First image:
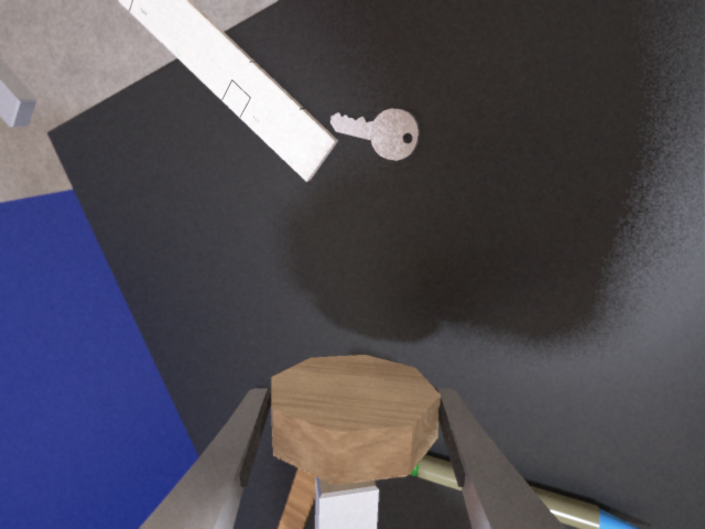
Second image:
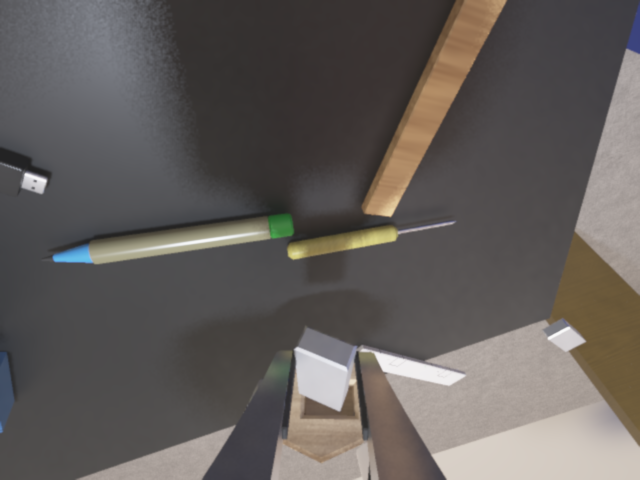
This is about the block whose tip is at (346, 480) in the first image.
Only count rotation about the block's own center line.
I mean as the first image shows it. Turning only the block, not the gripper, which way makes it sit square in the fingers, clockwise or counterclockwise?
clockwise
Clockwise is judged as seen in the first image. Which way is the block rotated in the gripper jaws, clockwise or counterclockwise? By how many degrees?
counterclockwise, 22.1 deg
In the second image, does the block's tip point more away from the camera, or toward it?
away
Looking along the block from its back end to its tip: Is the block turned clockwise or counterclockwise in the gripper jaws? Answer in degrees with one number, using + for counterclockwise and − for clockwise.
-22.1
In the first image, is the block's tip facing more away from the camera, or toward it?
toward
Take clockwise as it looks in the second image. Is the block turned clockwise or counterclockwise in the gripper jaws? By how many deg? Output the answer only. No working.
clockwise, 22.1 deg
